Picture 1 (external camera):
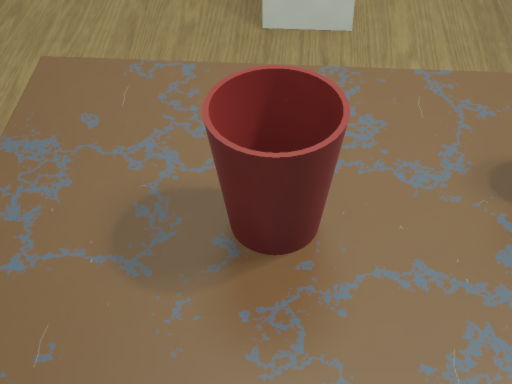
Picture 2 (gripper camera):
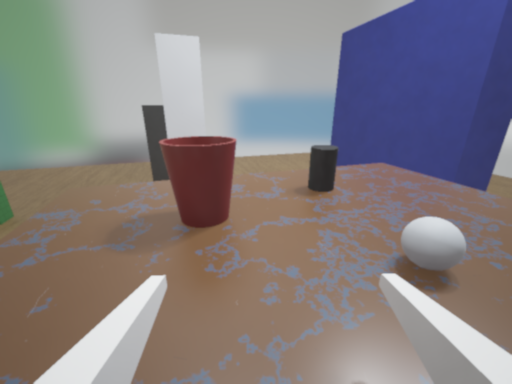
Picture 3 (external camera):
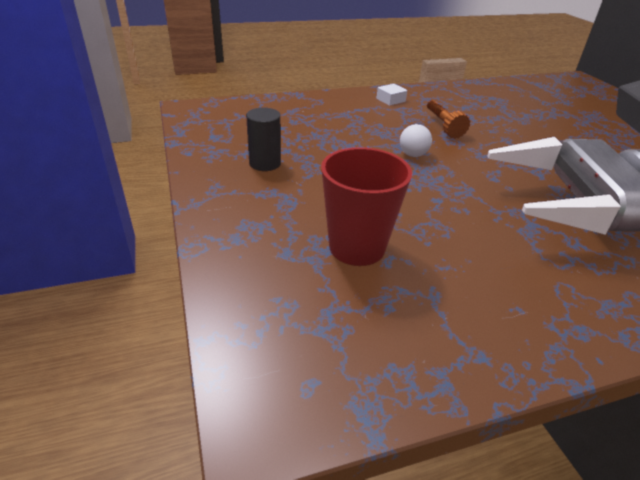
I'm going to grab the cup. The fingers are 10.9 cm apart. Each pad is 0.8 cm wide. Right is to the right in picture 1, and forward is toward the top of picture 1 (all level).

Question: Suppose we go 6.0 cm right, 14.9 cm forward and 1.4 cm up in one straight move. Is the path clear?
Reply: No
